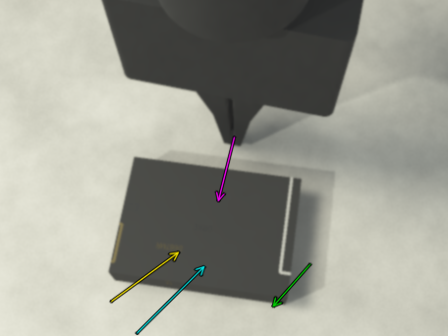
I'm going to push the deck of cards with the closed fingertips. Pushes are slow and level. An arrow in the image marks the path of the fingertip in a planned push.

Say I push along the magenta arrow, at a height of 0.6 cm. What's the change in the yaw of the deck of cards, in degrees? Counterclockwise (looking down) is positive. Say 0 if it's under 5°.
0
